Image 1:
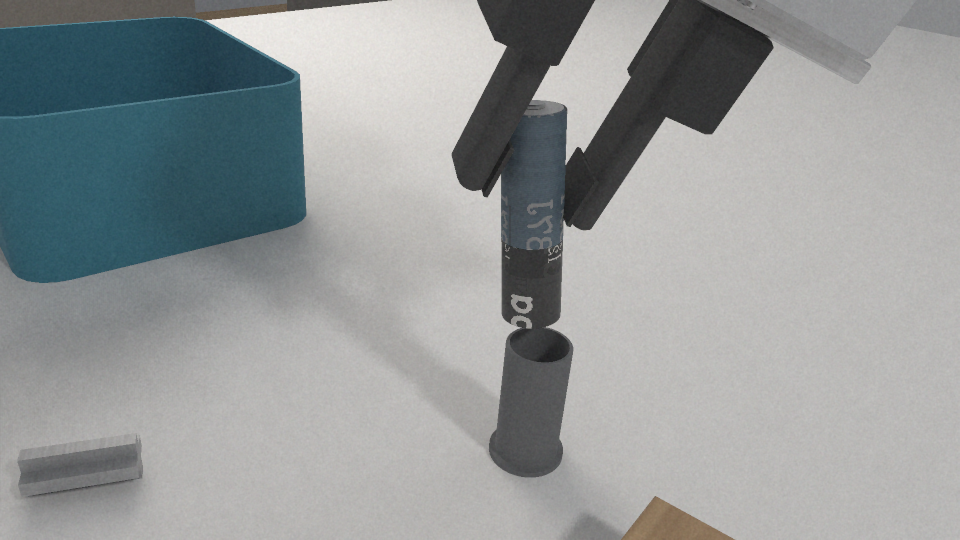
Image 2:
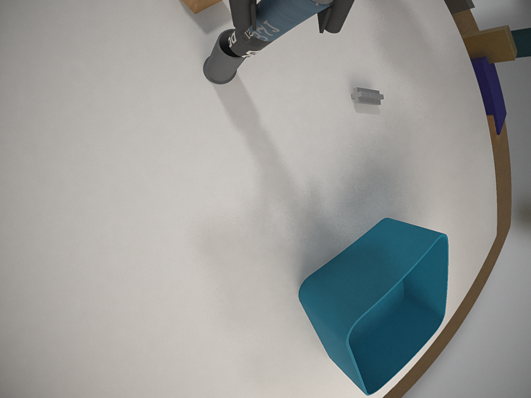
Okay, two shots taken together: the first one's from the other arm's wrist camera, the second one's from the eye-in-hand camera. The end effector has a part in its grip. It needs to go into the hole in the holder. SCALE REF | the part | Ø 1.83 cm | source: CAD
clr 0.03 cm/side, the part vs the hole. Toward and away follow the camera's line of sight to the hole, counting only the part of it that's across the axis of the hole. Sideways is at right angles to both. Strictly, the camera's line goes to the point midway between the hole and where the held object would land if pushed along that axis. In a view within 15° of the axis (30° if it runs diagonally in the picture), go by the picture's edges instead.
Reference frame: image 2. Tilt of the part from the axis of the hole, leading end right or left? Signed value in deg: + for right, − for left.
-6
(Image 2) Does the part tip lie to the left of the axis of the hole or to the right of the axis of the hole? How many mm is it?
4.1 mm right
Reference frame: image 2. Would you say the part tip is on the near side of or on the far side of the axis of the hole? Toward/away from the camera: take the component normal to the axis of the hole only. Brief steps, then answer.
Image 2: leading end at (244, 42), hole at (235, 43)
Image 1: leading end at (531, 314), hole at (539, 344)
Let g be the gap along the axis, d the offset away from image 2's camera, and s the offset to the right in image 2
s ≈ 4.1 mm
In image 2 it looks 2.7 mm out along the axis: 0.51 g + 0.86 d - 0.02 s = 2.7
In image 1 it looks 8.7 mm out along the axis: 0.82 g - 0.56 d + 0.06 s = 8.7
Solving: g = 8.9 mm, d = -2.0 mm
Final answer: near side
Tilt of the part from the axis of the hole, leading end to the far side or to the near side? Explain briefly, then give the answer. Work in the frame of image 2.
Leading end at (244, 42)
30 mm back along its center line: (268, 20)
If it were straight, that would be at (264, 15)
The difference has a component of 1.9 px to the near side
At about 1.65 px/mm, that's 1.9 / 1.65 = 1.2 mm
Its top leans asin(1.2 / 30) = 2° that way, so its leading end points to the far side
Final answer: far side
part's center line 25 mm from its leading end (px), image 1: (532, 241)
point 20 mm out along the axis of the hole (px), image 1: (547, 289)
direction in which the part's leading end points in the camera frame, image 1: [0.02, 0.90, 0.44]
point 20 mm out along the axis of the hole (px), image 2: (245, 27)
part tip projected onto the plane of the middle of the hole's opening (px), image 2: (239, 49)
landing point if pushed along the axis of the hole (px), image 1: (528, 338)
